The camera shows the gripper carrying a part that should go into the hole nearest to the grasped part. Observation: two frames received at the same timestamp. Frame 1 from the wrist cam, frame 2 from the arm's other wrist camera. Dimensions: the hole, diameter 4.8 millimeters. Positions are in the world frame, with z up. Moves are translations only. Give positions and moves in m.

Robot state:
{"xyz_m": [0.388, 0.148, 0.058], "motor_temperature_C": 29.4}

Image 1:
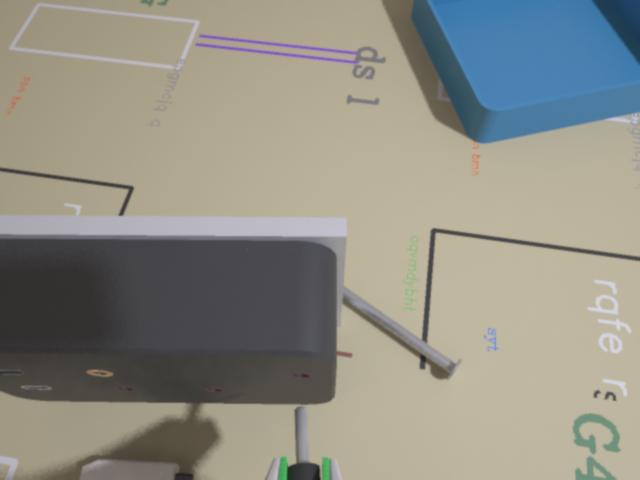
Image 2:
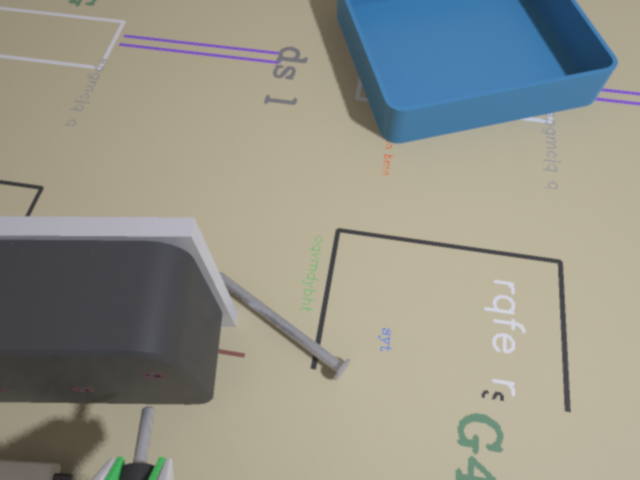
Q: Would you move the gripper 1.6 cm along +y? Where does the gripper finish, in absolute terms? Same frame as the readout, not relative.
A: [0.388, 0.164, 0.058]

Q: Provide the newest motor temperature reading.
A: 29.4 C
